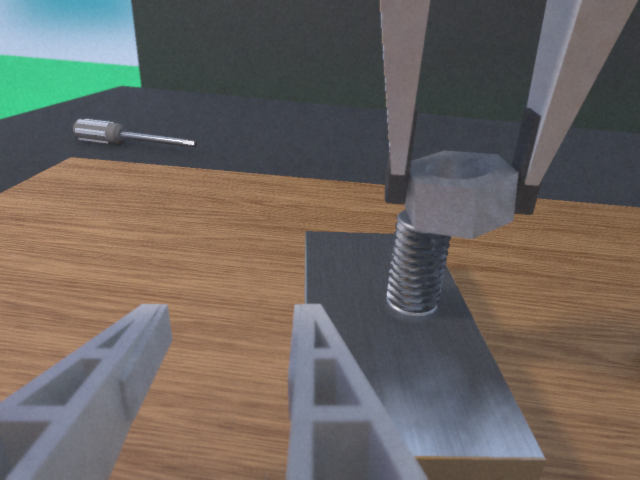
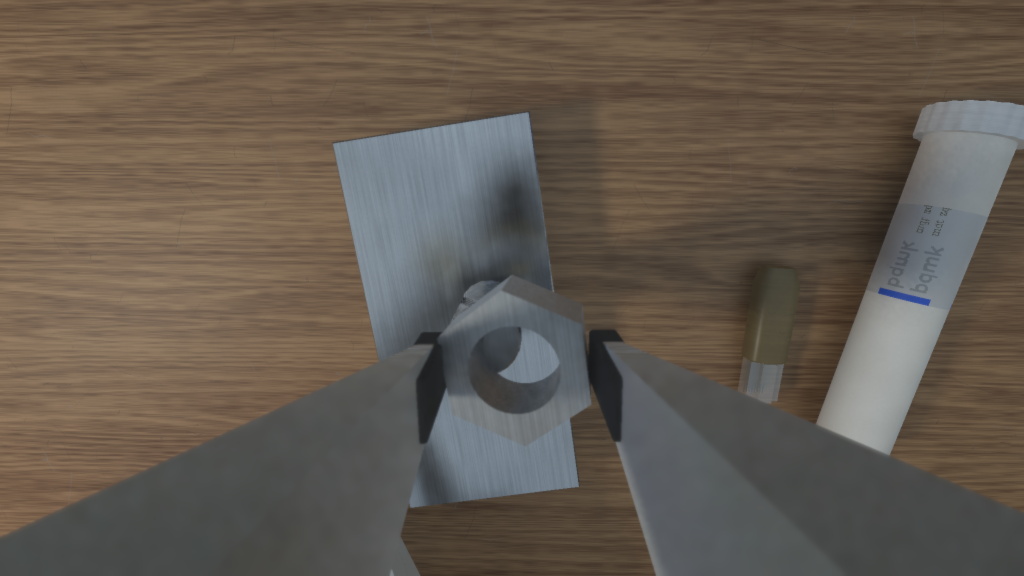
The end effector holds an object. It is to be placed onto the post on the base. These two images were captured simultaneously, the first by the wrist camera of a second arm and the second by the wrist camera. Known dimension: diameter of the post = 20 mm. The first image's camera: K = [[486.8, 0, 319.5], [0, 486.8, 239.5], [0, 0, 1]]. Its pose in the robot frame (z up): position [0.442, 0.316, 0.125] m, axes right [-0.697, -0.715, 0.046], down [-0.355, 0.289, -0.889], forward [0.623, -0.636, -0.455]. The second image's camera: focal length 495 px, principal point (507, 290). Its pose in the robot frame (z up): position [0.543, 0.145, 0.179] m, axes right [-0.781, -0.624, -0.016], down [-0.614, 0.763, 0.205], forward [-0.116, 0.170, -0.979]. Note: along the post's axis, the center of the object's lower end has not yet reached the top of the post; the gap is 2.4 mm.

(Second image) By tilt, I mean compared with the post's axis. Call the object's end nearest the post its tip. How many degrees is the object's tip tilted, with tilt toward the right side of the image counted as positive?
8°
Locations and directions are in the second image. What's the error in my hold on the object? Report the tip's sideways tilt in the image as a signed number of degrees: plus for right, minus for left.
8°
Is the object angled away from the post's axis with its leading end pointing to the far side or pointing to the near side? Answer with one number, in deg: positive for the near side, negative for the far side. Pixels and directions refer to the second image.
2
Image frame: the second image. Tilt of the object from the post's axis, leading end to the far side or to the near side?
near side
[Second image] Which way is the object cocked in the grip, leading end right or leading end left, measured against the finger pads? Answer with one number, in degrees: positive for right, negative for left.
8
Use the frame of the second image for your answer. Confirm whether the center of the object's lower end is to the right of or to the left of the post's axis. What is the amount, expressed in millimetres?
right, 10.2 mm
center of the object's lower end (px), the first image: (456, 214)
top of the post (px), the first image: (425, 218)
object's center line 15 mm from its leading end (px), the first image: (457, 173)
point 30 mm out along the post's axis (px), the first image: (438, 132)
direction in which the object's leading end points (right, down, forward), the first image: [0.09, 0.88, 0.47]
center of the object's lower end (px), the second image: (523, 345)
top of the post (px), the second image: (483, 341)
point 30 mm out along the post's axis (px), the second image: (474, 387)
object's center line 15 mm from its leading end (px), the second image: (514, 367)
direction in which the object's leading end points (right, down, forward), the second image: [0.15, -0.23, 0.96]
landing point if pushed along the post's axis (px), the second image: (522, 342)
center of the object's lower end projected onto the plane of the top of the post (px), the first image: (455, 221)
